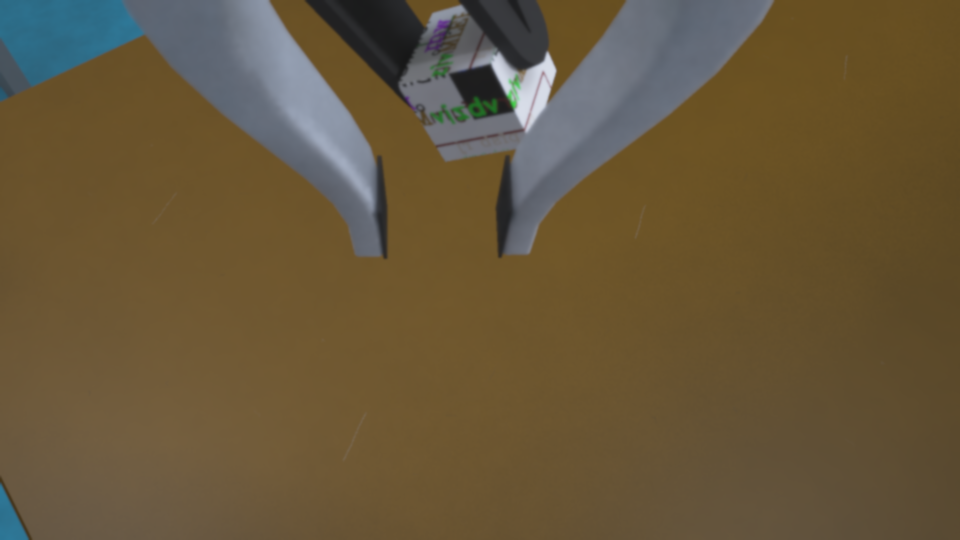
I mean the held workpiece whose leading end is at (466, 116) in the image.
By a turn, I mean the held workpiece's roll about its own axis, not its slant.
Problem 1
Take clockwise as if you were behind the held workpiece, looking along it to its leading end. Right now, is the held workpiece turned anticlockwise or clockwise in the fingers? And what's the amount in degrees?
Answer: Anticlockwise, 10°
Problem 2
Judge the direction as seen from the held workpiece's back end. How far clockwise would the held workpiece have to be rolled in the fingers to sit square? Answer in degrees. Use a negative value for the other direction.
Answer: +10
